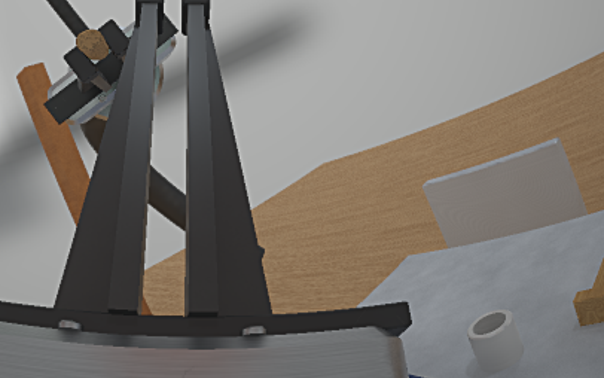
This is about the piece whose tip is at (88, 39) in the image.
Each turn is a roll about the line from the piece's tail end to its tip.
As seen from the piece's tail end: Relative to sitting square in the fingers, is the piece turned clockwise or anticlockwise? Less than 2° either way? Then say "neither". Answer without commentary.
anticlockwise

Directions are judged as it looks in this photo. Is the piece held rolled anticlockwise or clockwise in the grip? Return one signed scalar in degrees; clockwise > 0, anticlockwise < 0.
16

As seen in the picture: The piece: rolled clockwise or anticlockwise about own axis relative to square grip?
clockwise

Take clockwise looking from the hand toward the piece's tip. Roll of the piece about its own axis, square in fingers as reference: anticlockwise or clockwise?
anticlockwise
